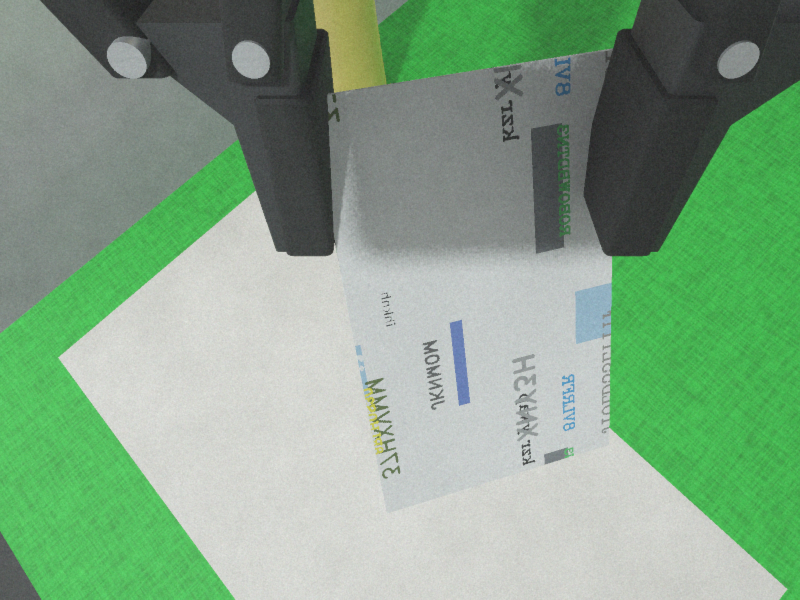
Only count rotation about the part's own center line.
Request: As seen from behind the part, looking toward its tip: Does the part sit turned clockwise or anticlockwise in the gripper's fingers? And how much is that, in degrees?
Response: Anticlockwise, 15 degrees
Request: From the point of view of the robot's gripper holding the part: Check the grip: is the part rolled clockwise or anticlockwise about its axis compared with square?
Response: Anticlockwise
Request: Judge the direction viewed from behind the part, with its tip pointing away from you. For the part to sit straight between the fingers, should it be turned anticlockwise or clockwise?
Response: Clockwise
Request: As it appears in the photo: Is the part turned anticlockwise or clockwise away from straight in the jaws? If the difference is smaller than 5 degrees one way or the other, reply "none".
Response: Anticlockwise
